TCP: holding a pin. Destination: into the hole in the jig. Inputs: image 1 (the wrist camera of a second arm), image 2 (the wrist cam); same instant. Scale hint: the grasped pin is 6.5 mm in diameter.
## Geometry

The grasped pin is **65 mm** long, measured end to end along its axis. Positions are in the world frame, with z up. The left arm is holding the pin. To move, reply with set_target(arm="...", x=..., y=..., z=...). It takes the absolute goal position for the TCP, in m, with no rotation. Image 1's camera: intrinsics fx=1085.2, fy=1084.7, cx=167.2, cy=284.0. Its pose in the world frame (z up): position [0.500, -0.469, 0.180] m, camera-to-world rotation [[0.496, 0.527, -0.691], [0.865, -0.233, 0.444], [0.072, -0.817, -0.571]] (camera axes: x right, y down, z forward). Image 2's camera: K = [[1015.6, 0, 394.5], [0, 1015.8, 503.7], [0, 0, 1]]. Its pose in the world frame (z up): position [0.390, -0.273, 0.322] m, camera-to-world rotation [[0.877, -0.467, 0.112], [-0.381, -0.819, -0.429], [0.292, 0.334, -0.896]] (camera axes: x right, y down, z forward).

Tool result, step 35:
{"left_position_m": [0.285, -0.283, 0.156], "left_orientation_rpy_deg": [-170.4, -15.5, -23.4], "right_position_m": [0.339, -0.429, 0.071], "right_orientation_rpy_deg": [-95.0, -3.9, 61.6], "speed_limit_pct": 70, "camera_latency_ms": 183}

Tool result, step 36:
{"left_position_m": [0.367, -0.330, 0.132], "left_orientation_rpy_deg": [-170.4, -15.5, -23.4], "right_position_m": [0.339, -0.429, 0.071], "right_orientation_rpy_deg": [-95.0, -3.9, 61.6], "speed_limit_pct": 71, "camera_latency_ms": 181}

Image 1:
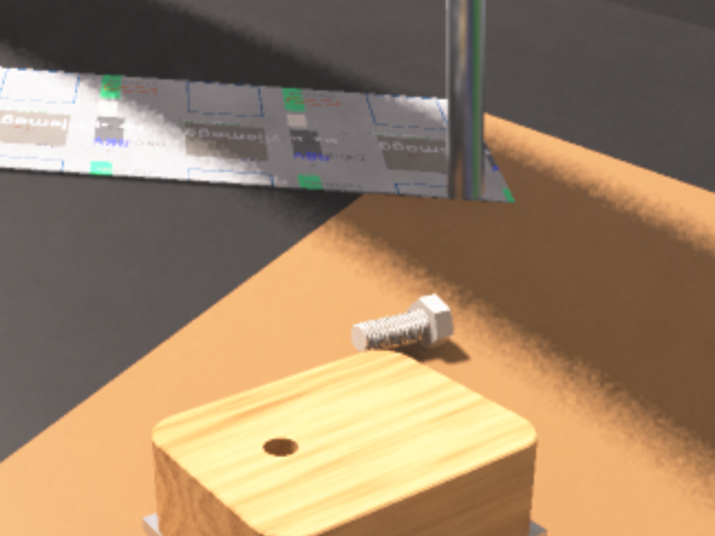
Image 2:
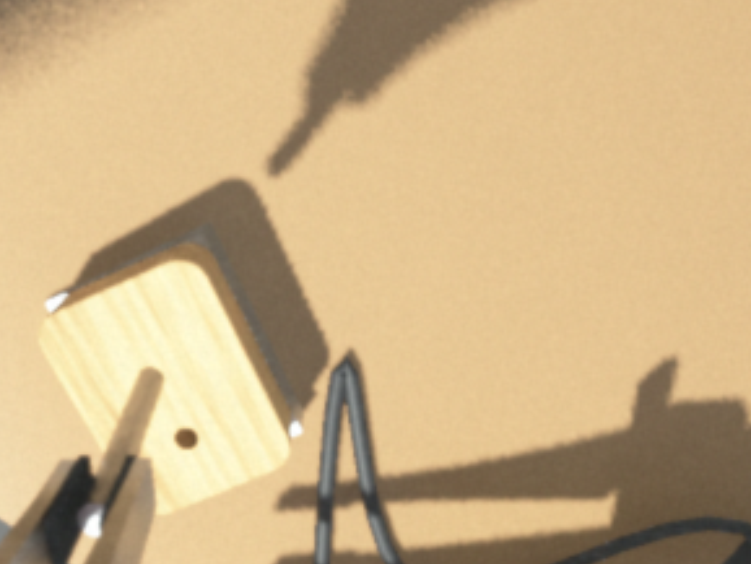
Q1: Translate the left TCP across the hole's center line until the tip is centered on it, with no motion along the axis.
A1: set_target(arm="left", x=0.353, y=-0.362, z=0.128)
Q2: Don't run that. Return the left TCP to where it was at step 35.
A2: set_target(arm="left", x=0.285, y=-0.283, z=0.156)
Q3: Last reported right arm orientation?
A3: [-95.0, -3.9, 61.6]
